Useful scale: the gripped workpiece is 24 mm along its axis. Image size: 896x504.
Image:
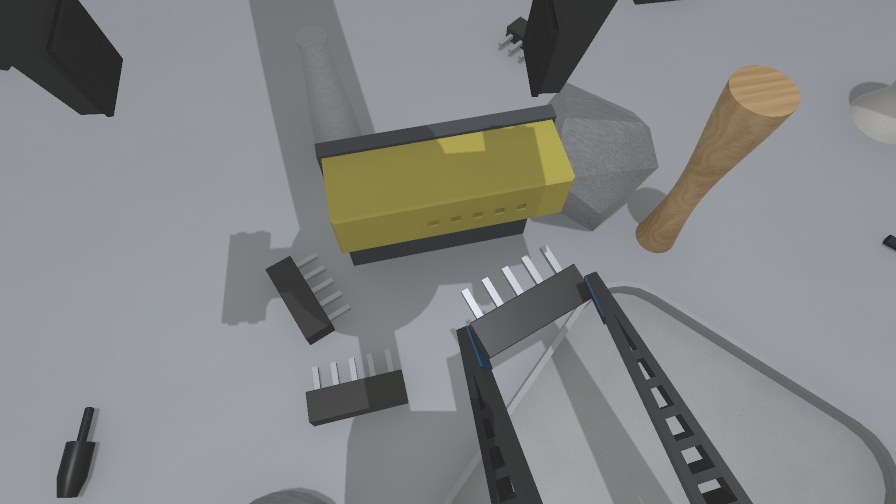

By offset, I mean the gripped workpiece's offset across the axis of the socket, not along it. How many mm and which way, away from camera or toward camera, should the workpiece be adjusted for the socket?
5 mm toward the camera.
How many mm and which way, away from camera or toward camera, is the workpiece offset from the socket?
5 mm away from the camera.
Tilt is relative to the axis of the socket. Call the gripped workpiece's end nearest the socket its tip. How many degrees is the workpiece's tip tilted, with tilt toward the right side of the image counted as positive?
-15°
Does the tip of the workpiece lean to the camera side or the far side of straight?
It leans to the camera side, by 15°.
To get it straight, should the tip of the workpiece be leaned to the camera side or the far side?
Lean it 15° to the far side.
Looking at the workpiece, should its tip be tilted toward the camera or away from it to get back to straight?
away
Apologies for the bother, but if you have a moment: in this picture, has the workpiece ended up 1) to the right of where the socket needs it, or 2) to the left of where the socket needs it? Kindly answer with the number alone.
1
